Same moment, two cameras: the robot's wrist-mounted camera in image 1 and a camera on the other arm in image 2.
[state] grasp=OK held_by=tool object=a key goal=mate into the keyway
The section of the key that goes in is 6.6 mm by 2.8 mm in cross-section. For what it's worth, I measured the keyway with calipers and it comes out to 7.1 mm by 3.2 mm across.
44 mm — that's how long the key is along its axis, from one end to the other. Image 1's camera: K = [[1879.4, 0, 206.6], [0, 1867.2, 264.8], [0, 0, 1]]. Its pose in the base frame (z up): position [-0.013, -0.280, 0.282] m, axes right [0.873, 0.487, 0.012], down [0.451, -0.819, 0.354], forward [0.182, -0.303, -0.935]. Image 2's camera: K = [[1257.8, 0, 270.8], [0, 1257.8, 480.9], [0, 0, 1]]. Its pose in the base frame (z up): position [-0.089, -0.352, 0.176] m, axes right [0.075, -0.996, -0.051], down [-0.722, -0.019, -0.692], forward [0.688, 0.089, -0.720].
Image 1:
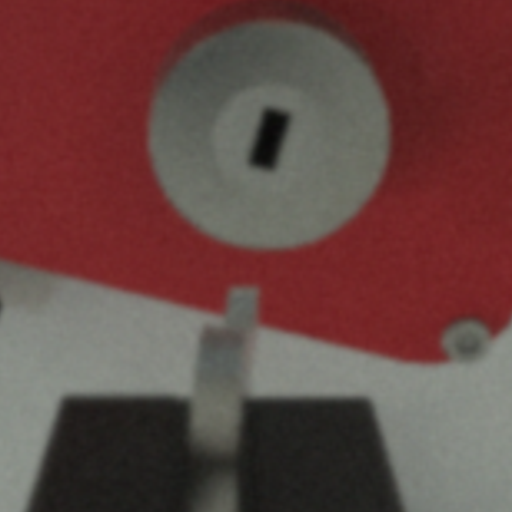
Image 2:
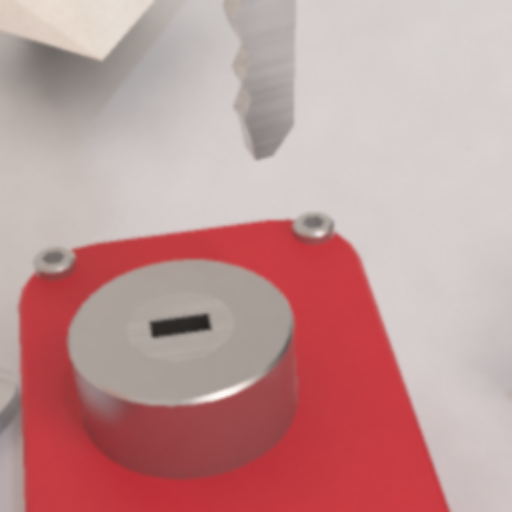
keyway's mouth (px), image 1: (269, 139)
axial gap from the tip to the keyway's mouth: 22 mm
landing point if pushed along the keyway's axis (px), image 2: (269, 315)
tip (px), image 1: (245, 296)
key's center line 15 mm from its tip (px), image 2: (258, 18)
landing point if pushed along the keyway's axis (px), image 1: (239, 224)

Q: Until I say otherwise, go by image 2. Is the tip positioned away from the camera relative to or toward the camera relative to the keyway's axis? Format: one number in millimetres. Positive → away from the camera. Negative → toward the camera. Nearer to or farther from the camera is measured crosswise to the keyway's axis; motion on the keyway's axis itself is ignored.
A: 0
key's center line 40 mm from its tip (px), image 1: (216, 484)

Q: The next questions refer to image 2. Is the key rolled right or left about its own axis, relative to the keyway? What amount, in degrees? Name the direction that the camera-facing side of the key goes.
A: right, 15 degrees
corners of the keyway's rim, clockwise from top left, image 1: (264, 105), (292, 113), (274, 172), (246, 164)
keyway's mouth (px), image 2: (180, 325)

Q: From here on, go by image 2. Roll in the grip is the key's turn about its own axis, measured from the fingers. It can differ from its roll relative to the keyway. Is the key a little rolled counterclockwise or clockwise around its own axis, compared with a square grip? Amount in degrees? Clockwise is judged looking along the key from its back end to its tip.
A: 0 degrees
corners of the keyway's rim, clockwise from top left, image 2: (149, 321), (208, 313), (212, 330), (151, 338)
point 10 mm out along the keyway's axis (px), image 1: (273, 166)

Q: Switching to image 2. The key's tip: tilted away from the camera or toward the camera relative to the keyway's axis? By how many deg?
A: away, 5 degrees
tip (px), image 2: (259, 151)
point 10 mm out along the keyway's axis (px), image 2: (171, 255)

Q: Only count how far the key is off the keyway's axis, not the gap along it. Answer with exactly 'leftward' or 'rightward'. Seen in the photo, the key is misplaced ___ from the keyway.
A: rightward

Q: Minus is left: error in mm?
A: 10 mm

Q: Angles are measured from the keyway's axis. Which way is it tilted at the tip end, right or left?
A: left

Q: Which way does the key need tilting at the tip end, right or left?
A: Right
